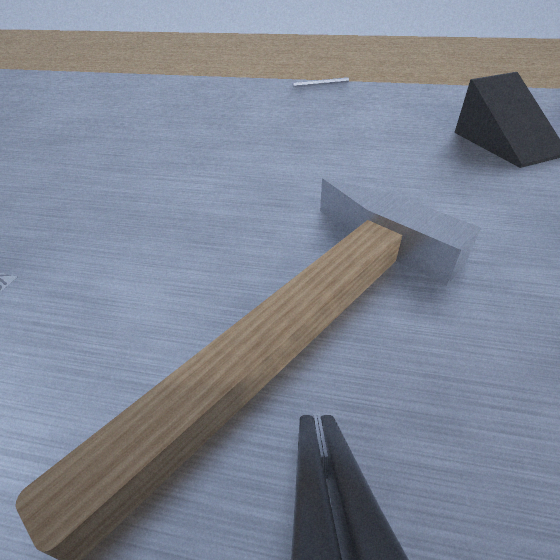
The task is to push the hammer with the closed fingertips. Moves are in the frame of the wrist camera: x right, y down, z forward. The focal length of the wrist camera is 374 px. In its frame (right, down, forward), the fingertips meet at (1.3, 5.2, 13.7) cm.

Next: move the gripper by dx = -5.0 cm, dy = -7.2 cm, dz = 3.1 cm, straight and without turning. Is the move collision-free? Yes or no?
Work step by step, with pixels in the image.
Path of the gripper's tip: (316, 422) to (198, 236)
Height above the table: 0.5 cm to 3.7 cm
After 2.5 cm, a finger hits the hammer at (264, 358).
Answer: No
